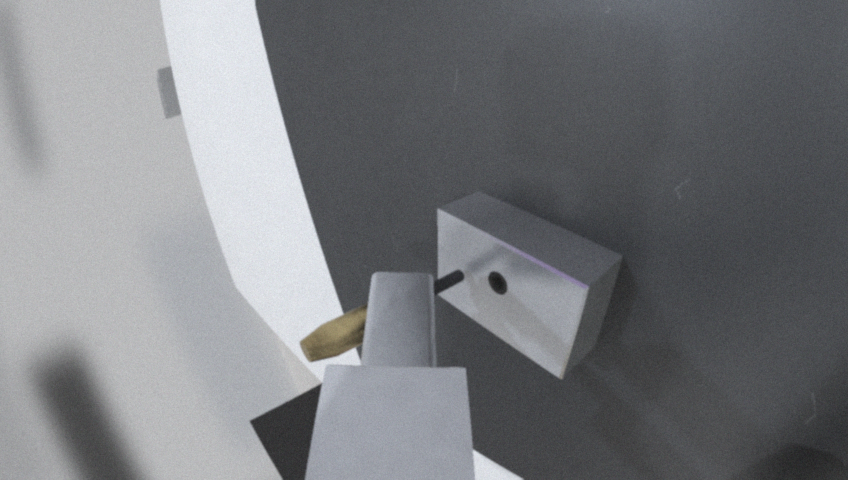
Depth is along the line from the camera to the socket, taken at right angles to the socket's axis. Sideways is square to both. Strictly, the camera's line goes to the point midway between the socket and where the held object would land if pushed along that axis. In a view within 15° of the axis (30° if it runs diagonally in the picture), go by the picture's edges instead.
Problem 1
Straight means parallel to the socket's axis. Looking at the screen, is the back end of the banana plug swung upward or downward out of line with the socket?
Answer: upward
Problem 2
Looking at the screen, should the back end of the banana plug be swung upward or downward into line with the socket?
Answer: downward
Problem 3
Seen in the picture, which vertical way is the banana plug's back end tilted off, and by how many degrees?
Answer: Up, 2°
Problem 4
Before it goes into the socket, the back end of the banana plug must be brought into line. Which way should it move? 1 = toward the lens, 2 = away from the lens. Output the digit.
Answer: 2
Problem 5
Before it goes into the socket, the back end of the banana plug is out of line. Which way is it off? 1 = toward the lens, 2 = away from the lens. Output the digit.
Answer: 1
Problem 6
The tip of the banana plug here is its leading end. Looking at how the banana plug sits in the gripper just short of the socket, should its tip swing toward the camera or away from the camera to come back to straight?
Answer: Its tip should swing 2° toward the camera.
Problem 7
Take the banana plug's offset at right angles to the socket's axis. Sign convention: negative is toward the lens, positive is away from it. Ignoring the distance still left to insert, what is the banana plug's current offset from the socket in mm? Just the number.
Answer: 10.9
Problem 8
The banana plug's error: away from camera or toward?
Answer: Away from the camera.
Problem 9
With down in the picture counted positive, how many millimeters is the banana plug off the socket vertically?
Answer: -7.9 mm
